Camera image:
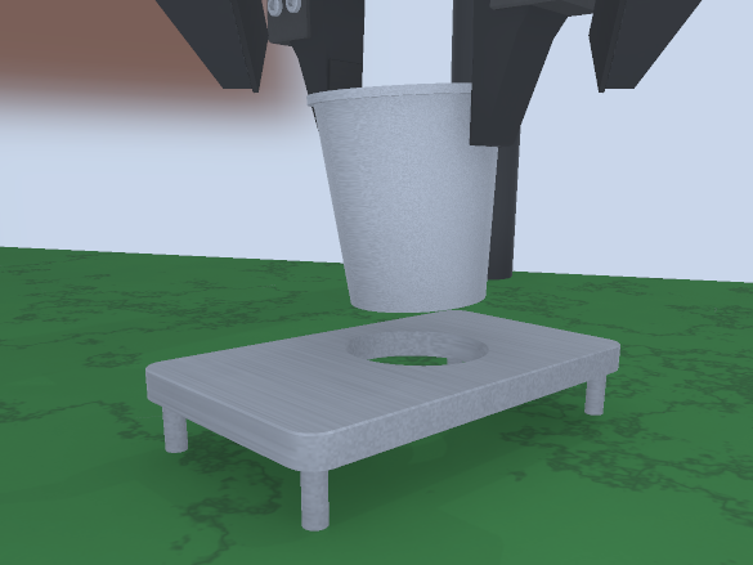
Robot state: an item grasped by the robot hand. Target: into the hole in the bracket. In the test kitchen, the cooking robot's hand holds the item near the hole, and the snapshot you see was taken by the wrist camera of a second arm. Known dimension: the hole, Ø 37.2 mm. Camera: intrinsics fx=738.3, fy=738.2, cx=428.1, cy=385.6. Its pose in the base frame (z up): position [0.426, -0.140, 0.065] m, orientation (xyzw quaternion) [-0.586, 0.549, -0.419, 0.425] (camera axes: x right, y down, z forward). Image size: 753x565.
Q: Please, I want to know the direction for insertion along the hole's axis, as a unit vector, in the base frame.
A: [0.00, 0.00, -1.00]

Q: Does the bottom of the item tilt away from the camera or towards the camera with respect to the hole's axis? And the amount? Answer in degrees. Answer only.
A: 1.3° away

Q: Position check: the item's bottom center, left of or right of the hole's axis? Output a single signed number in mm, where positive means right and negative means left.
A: 0.1

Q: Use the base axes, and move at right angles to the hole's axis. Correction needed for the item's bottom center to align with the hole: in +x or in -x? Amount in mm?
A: 7.1 mm -x

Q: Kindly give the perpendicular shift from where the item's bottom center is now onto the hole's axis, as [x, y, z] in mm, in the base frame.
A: [-7.1, -0.3, 0.0]

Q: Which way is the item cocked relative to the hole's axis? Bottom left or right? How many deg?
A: 4.1° right

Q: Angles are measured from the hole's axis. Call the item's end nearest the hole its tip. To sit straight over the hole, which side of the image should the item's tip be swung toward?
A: Left

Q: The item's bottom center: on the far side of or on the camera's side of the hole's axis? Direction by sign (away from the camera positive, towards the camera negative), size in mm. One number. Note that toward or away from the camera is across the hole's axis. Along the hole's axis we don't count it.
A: 7.1
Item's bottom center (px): [418, 298]
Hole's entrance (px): [416, 346]
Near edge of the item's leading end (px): [418, 312]
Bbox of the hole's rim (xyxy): [344, 331, 489, 365]
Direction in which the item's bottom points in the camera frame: [0.05, 0.95, 0.31]
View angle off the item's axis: 78.8°
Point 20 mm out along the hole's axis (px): [418, 268]
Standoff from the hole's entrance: 11.4 mm
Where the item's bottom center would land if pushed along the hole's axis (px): [417, 340]
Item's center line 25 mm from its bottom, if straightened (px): [420, 199]
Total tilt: 4.3°
